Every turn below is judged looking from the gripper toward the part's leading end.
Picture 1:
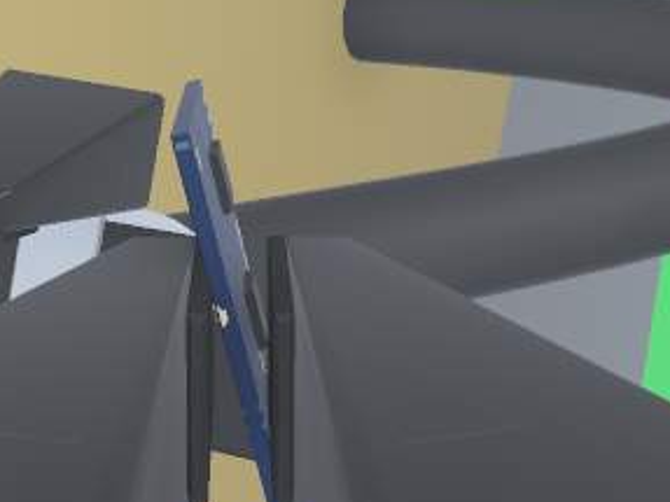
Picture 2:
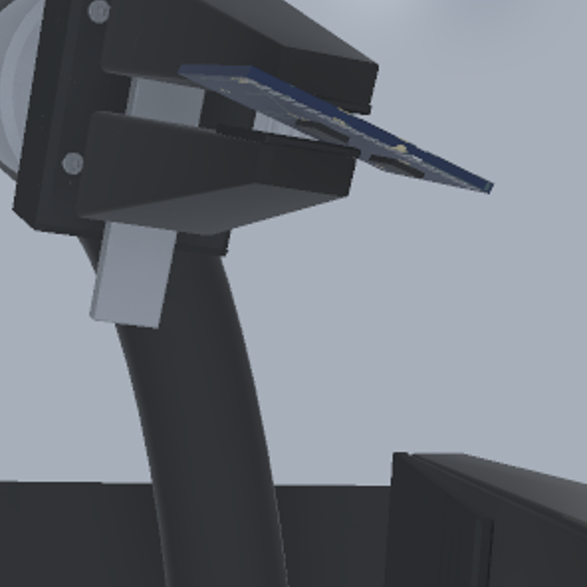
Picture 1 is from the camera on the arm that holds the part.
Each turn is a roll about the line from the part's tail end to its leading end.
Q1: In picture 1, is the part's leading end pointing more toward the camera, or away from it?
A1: away
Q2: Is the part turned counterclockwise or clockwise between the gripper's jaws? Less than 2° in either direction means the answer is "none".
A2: counterclockwise
